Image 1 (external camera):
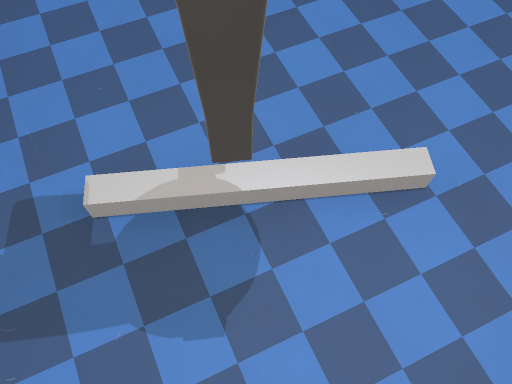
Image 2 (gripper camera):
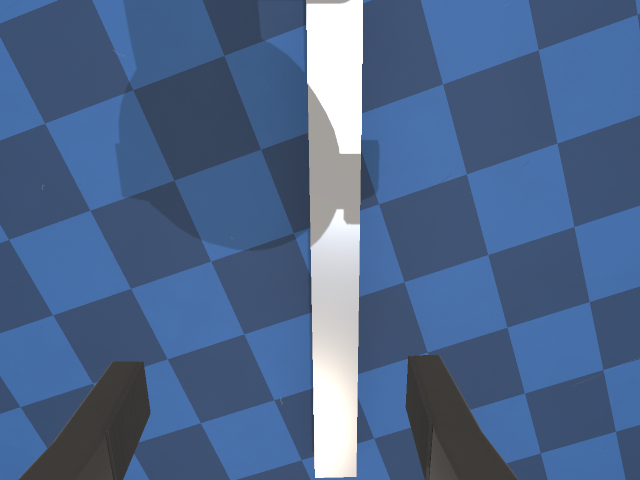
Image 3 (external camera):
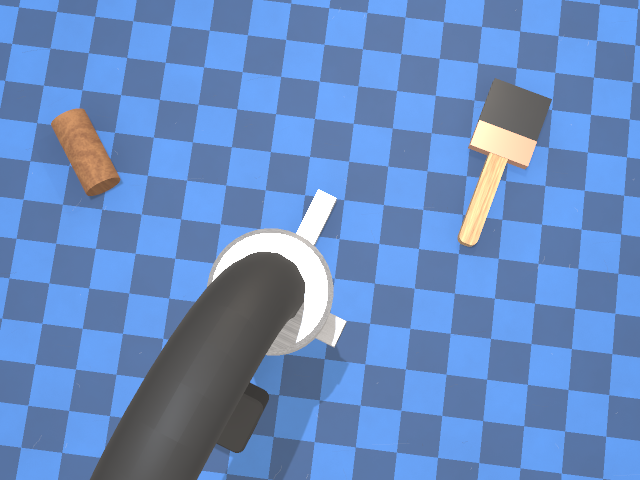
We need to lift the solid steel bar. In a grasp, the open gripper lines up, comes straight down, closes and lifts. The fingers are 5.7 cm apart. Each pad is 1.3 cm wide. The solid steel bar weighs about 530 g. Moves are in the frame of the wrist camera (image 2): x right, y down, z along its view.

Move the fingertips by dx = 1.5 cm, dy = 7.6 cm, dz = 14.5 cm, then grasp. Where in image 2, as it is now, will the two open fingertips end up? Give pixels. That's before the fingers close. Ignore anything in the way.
(273, 464) and (391, 462)

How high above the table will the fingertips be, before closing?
0.8 cm

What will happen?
It swings in the fingers, since they grip too far from its center of mass.

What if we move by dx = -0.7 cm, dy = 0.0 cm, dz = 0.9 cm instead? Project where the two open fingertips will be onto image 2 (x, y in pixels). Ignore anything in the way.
(128, 377) and (370, 372)
